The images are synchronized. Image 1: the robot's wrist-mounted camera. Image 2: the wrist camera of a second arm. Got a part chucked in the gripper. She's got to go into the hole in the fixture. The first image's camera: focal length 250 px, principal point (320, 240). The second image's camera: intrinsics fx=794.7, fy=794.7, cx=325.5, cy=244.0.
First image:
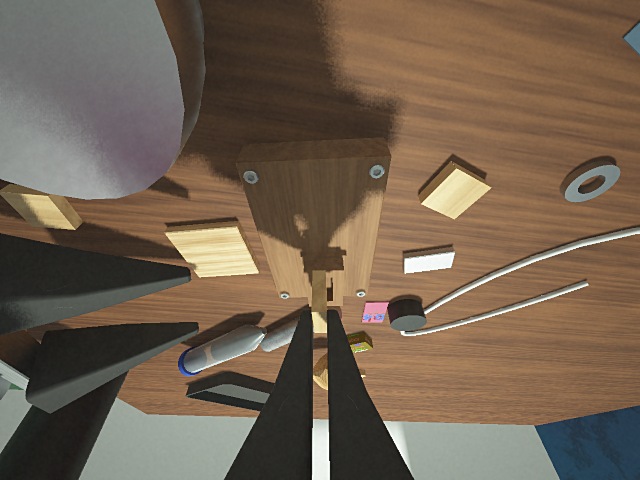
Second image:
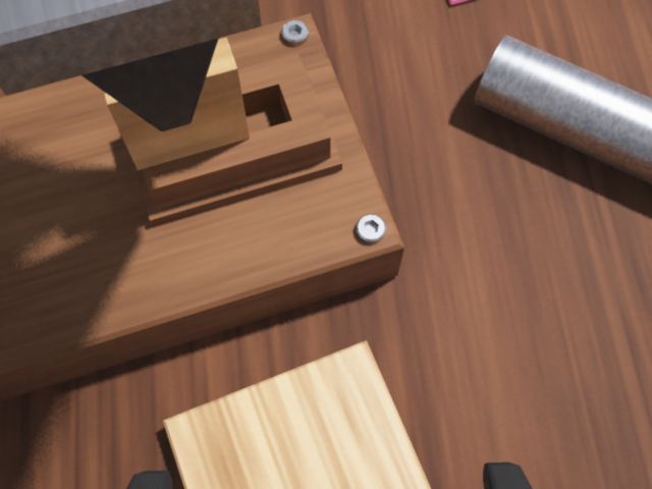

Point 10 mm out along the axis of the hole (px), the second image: (220, 91)
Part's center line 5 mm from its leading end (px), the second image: (185, 126)
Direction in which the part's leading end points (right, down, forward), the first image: [0.00, -0.72, 0.69]
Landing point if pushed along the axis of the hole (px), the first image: (320, 282)
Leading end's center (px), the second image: (189, 139)
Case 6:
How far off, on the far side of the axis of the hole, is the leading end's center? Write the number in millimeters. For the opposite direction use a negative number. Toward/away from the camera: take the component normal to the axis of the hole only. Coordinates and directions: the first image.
-8.1
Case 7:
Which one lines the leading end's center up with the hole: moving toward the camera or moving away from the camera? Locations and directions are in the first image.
Away
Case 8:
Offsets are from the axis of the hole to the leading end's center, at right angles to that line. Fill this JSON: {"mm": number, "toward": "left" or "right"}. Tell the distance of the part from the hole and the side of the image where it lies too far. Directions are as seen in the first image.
{"mm": 2.8, "toward": "left"}
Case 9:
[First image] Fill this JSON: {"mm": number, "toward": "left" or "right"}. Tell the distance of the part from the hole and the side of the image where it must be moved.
{"mm": 2.8, "toward": "right"}
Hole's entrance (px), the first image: (324, 290)
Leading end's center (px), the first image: (320, 282)
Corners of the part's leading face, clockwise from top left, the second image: (129, 141), (240, 110), (249, 138), (137, 170)
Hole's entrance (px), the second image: (226, 118)
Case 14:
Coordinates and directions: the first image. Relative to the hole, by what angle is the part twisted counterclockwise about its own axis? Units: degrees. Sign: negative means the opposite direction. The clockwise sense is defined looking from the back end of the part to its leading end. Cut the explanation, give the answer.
0.0
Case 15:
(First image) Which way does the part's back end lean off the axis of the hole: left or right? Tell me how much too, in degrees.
0.0 degrees
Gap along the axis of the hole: 0.1 mm
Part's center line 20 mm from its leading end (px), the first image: (320, 315)
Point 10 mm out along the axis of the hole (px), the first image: (325, 305)
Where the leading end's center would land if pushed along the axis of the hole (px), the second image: (189, 140)
